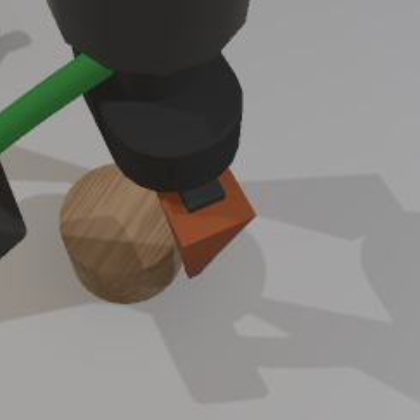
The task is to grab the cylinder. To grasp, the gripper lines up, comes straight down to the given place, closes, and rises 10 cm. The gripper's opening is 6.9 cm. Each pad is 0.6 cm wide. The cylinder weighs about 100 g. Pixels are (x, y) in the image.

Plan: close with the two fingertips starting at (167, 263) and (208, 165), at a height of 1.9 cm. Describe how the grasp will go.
A finger hits the cylinder on the way in.
